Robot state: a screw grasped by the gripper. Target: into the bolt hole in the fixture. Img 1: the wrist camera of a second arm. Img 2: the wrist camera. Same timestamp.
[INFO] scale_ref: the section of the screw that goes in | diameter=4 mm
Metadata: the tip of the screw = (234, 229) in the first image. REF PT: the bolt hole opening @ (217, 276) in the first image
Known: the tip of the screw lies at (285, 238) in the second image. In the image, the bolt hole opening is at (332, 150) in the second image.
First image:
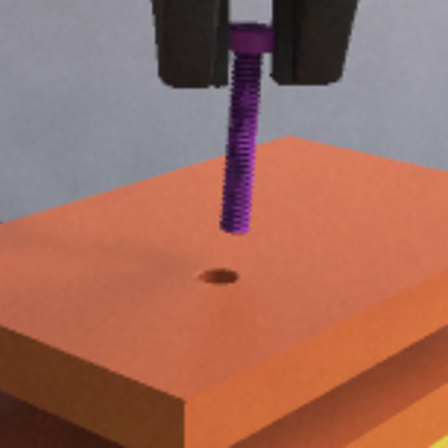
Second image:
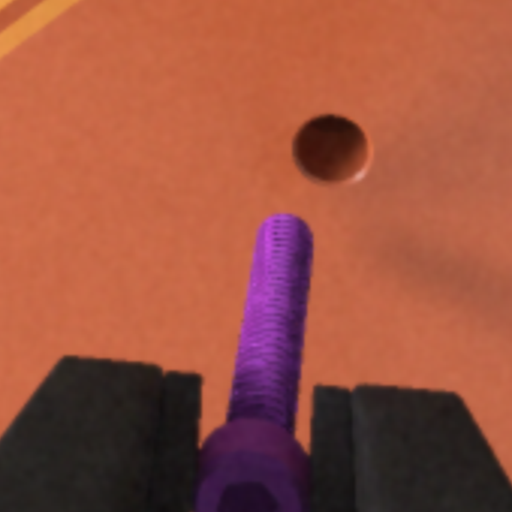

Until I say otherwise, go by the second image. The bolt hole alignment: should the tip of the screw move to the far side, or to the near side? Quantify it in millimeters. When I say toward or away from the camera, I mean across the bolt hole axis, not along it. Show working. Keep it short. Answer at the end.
The second image: tip at (285, 238), bolt hole at (332, 150)
The first image: tip at (234, 229), bolt hole at (217, 276)
Let g be the gap along the axis, d the offset away from the second image's camera, and s the offset to the right in the second image
s ≈ -3.0 mm
In the second image it looks 5.9 mm out along the axis: 0.45 g + 0.89 d + 0.03 s = 5.9
In the first image it looks 6.0 mm out along the axis: 0.94 g + 0.34 d - 0.08 s = 6.0
Solving: g = 4.5 mm, d = 4.4 mm
So: Near side, 4.4 mm
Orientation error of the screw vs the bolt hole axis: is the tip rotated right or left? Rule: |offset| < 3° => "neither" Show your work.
Tip at (285, 238)
20 mm back along its center line: (260, 426)
If it were straight, that would be at (274, 427)
The difference has a component of 14.1 px left
At about 18.1 px/mm, that's 14.1 / 18.1 = 0.8 mm
Its back end leans asin(0.8 / 20) = 2° that way, so its tip points right
So: neither
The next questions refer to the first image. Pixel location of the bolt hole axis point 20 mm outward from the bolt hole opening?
(223, 121)
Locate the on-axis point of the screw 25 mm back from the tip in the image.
(249, 38)
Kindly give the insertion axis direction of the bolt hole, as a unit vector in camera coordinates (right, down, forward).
[-0.02, 0.98, 0.22]
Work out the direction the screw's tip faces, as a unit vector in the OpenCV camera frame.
[-0.06, 0.98, 0.21]
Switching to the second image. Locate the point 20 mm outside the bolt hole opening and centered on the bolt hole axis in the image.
(332, 312)
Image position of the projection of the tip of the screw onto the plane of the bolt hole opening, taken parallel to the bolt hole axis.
(287, 204)
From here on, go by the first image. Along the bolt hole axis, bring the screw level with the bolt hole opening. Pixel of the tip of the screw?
(233, 263)
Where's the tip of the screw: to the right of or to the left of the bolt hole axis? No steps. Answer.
Right
